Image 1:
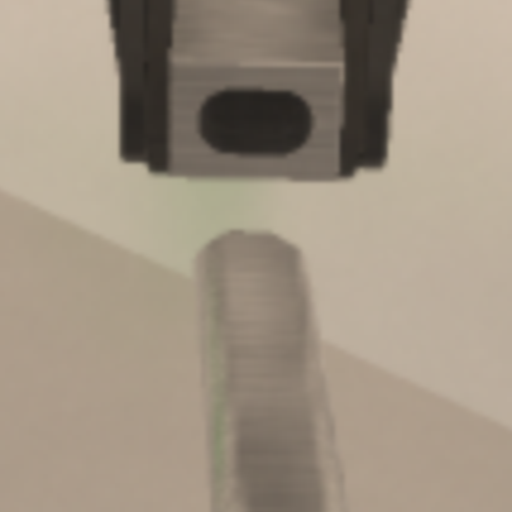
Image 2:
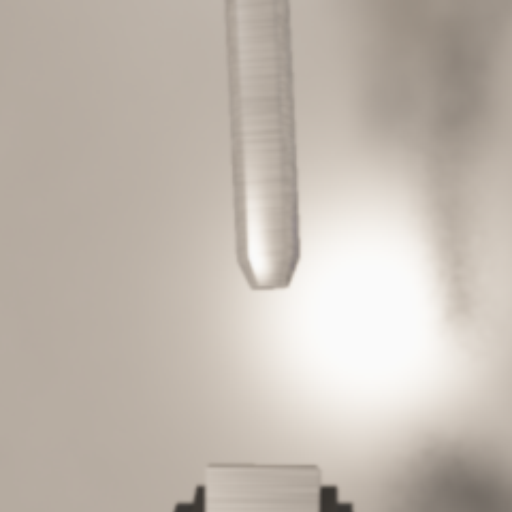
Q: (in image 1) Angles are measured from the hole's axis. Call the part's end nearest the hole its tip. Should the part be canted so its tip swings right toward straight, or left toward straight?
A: Right
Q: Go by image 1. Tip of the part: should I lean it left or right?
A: Right.
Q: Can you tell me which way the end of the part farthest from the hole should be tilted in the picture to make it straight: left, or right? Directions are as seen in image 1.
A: Left
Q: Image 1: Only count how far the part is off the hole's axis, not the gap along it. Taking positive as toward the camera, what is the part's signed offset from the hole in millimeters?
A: -1.3 mm
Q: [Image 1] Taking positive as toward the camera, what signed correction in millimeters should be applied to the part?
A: +1.3 mm
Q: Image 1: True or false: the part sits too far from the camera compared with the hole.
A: True
